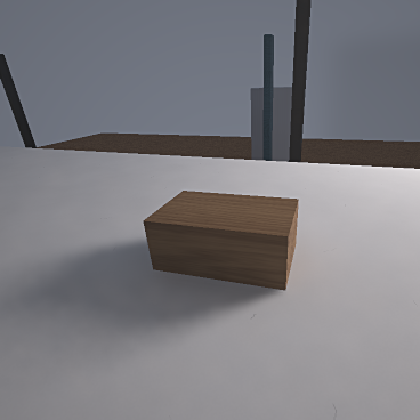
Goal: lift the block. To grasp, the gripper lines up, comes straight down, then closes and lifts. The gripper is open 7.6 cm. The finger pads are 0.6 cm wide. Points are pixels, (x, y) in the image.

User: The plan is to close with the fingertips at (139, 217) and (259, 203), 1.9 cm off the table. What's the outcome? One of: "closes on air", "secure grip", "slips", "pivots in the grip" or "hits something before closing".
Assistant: slips
